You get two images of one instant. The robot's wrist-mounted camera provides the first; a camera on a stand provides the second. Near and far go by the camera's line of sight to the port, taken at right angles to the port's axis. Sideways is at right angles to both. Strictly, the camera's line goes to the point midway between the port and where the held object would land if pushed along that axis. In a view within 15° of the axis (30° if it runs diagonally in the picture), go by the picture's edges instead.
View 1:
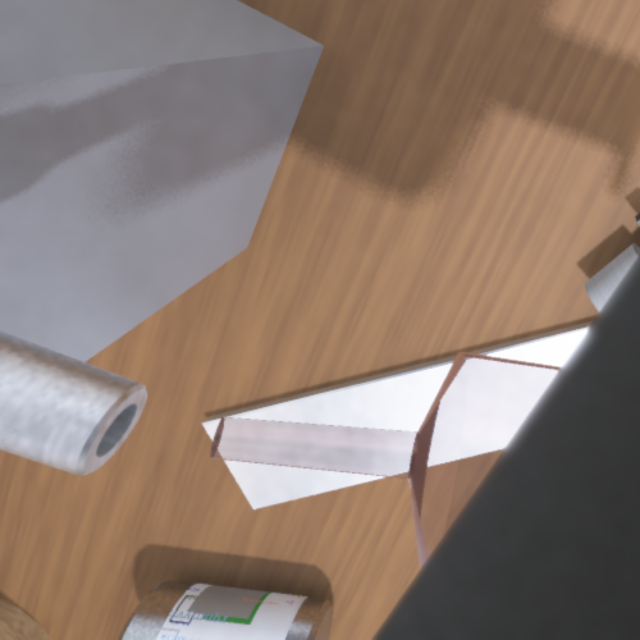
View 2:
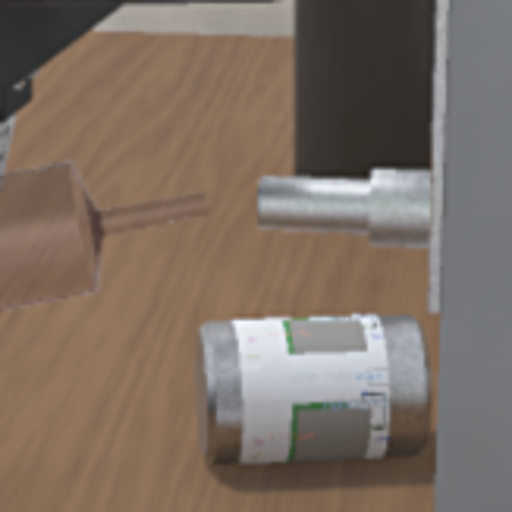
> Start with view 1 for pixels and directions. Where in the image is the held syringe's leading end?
(217, 437)

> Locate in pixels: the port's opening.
(117, 430)

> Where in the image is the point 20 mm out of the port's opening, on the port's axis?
(318, 501)

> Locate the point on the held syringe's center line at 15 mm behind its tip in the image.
(378, 451)

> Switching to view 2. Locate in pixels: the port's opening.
(260, 202)

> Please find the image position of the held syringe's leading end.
(206, 203)

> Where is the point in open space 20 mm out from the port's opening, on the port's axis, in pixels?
(147, 197)

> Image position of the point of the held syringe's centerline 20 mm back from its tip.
(93, 224)

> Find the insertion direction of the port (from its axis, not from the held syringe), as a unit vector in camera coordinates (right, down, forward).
[0.99, 0.05, -0.14]

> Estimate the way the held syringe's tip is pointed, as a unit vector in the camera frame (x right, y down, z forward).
[0.98, -0.19, -0.02]

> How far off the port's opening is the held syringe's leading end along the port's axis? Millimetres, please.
8.8 mm

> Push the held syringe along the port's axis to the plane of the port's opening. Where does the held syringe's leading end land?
(257, 205)

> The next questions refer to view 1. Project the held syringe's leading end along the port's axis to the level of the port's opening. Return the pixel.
(123, 403)

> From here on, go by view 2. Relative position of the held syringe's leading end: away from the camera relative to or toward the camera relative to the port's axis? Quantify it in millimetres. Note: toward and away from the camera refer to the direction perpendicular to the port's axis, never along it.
4.0 mm toward

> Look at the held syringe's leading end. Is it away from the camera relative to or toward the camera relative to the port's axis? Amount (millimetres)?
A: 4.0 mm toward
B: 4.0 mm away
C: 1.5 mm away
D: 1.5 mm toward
A

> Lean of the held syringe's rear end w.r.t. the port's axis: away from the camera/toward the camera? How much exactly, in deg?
7.2° toward

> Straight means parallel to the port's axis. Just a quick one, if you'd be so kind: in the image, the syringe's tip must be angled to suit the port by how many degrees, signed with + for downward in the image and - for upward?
+13.5°

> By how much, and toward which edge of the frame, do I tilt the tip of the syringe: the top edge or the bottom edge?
13.5° toward the bottom edge

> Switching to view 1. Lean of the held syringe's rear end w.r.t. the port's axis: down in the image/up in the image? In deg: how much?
15.3° up

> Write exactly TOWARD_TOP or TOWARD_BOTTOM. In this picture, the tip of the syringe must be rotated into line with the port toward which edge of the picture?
TOWARD_TOP
